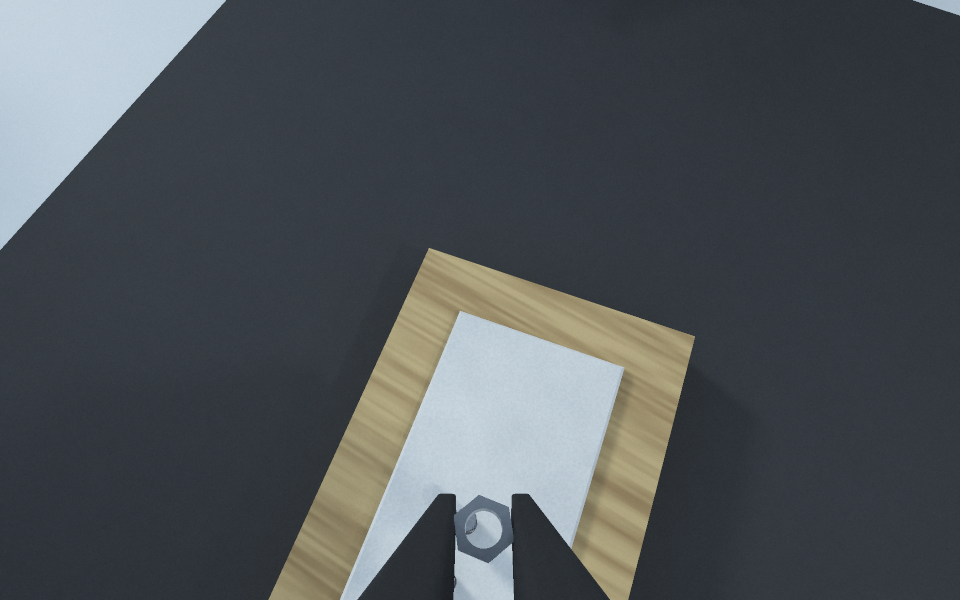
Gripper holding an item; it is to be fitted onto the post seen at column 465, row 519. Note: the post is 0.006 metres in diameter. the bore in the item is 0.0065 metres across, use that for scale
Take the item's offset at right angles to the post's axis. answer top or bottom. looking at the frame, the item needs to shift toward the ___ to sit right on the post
top

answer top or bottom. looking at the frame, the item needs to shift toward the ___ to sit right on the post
top

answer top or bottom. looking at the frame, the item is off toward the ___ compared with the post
bottom

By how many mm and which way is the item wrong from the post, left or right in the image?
5 mm right

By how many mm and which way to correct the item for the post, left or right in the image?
5 mm left
